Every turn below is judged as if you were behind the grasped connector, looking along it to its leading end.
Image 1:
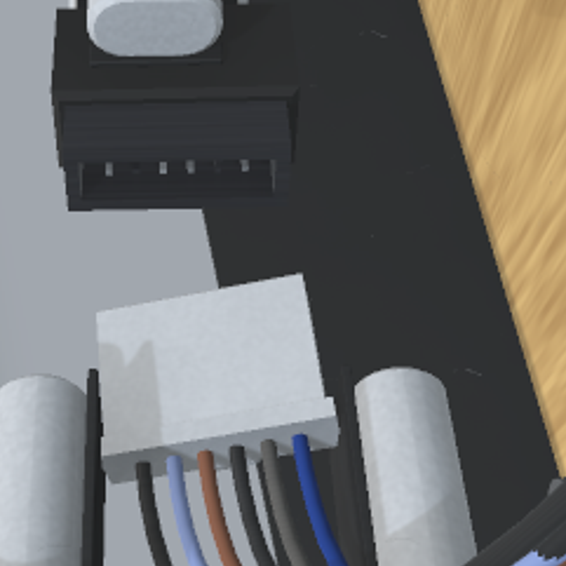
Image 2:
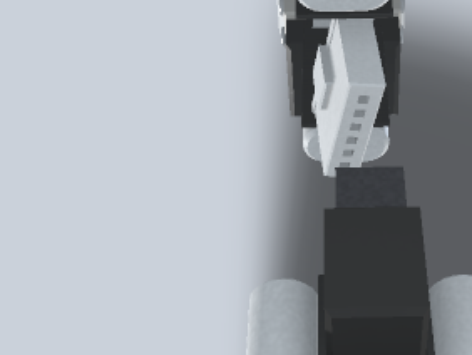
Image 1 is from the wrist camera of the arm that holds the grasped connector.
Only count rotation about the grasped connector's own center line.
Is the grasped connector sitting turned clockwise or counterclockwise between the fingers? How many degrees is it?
counterclockwise, 11 degrees
